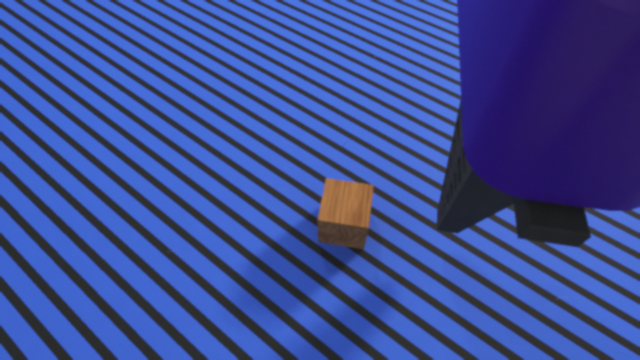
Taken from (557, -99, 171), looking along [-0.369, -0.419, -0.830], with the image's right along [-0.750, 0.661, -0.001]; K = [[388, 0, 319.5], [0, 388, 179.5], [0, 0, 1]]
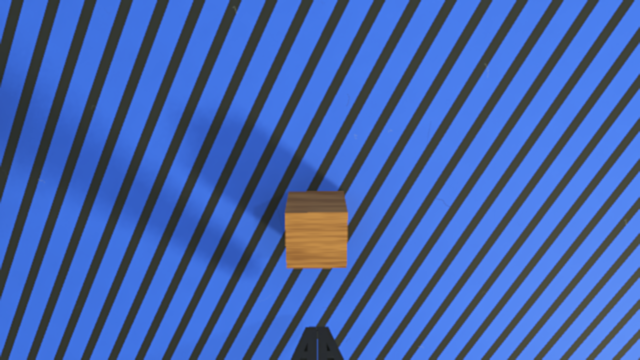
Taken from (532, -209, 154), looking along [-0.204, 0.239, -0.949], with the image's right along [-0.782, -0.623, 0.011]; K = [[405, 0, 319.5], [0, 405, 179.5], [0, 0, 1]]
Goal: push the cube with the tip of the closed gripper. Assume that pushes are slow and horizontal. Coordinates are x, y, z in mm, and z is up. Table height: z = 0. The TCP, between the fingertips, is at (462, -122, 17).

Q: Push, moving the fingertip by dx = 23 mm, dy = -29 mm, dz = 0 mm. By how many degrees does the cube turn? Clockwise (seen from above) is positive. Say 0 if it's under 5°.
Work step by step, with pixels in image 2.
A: The push goes from (317, 335) to (316, 254).
In image 2, it goes mostly up.
The center of mass is at (316, 228). Projected to the push's height, it's at (316, 235).
The push's line passes through the center of mass.
Pushing up, through the center of mass, slides it with almost no turn.
Answer: 0

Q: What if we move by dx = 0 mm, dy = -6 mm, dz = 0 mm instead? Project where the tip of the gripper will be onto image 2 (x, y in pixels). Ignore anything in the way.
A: (326, 325)
